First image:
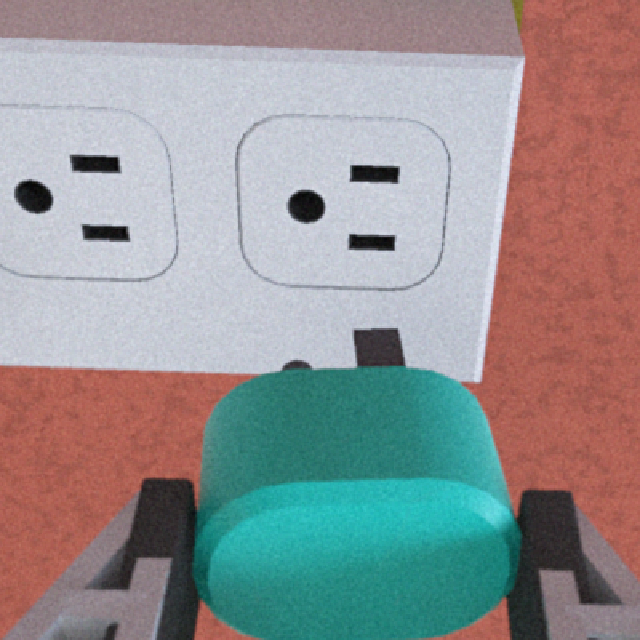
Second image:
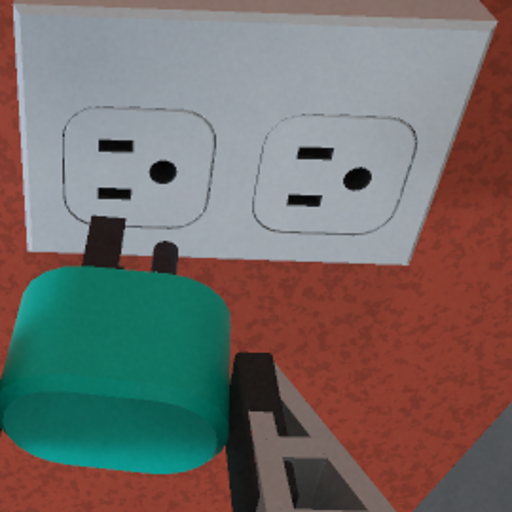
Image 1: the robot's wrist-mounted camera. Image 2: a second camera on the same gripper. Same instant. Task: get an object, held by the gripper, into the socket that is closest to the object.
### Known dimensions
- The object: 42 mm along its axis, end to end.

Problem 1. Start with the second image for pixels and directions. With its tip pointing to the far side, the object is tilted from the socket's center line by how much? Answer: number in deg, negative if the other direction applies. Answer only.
-6

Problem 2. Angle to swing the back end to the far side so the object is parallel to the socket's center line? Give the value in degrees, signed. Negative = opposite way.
-6

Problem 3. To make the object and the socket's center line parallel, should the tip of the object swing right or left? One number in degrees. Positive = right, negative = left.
-5

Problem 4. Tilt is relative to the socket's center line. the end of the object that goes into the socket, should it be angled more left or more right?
left

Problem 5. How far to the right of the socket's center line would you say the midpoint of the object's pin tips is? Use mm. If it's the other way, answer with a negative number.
-0.4

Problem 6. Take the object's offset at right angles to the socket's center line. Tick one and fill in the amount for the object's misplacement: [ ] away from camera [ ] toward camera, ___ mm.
Toward camera, 5.8 mm

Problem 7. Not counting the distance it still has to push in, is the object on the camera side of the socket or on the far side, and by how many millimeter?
On the camera side, 5.8 mm.

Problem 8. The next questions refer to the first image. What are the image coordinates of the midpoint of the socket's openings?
[342, 208]

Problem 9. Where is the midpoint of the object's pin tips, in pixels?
[338, 371]

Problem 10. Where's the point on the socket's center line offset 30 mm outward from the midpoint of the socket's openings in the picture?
[335, 314]

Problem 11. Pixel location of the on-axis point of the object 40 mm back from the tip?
[358, 563]

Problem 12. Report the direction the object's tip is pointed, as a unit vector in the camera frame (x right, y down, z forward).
[-0.07, -0.57, 0.82]

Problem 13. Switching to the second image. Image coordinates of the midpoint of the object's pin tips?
[135, 245]

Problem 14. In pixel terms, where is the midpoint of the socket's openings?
[137, 171]

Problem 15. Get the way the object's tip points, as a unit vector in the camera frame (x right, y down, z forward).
[0.11, -0.74, 0.66]

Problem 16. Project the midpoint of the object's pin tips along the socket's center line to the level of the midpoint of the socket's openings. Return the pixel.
[135, 149]

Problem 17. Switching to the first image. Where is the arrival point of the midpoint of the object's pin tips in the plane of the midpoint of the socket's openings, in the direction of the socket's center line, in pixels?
[345, 238]
